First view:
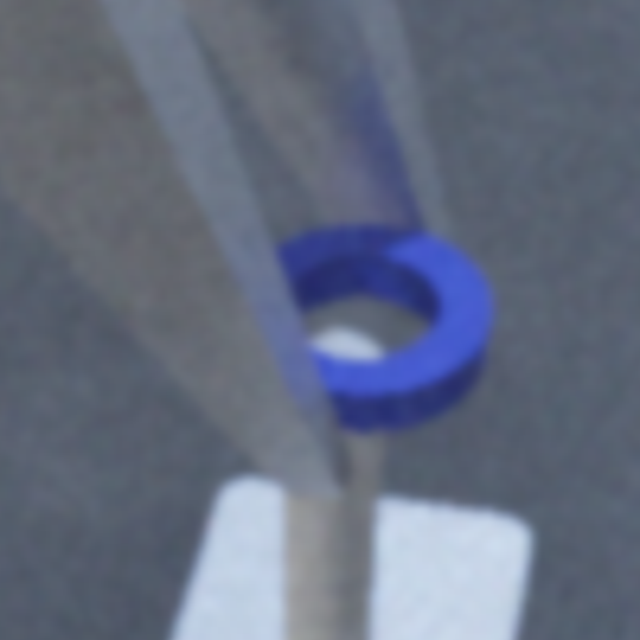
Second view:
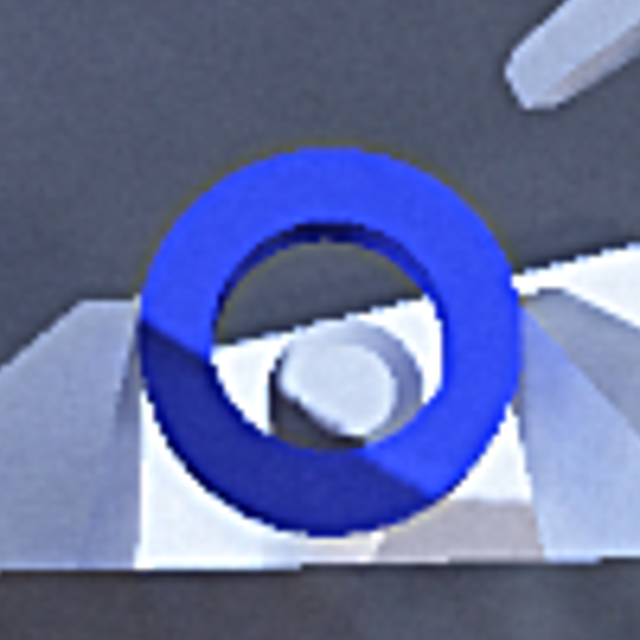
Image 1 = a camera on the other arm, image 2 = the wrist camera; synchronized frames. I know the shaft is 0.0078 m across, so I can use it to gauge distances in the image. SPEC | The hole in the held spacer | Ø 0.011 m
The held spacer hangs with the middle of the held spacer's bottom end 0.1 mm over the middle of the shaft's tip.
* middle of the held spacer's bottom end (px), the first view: (362,348)
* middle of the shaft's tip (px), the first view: (333,351)
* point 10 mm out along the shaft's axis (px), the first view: (335,241)
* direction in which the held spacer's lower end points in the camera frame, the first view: [0.02, 0.62, 0.78]
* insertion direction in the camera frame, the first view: [0.02, 0.62, 0.78]
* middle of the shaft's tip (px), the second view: (347,390)
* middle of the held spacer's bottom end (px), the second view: (327,352)
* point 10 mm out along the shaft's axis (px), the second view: (356,348)
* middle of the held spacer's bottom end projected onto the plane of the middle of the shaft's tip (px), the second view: (327,353)
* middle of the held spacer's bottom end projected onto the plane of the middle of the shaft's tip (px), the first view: (362,350)
